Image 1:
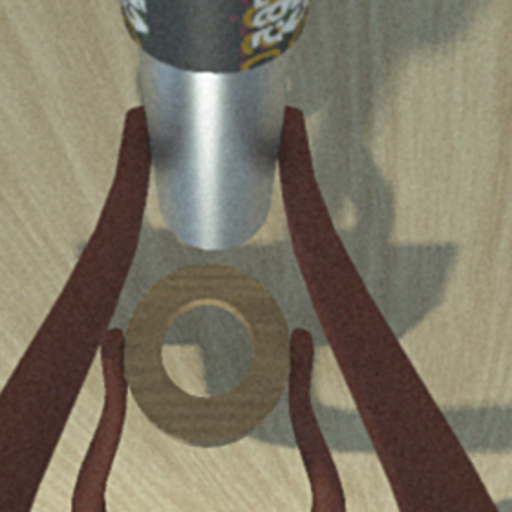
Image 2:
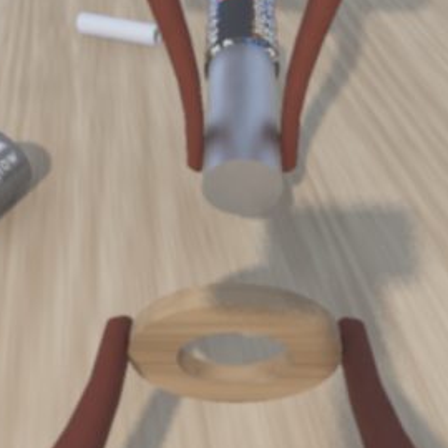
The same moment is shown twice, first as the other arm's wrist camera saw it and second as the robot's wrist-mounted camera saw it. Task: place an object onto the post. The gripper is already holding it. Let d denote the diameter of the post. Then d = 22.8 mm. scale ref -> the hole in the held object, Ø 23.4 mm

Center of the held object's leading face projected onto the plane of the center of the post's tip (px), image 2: [235, 155]
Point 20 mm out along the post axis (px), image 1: [214, 238]
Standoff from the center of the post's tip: 54.2 mm
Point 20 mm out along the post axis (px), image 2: [242, 245]
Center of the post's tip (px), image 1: [214, 195]
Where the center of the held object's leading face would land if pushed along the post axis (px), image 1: [204, 255]
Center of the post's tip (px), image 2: [242, 188]
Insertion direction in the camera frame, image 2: [0.01, -0.78, 0.63]
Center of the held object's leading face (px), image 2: [234, 339]

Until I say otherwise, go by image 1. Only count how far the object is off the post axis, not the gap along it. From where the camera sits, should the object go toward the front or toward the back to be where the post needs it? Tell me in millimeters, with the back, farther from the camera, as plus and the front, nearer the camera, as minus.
+12.5 mm
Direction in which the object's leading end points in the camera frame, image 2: [0.01, -0.78, 0.63]
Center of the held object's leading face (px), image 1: [207, 345]
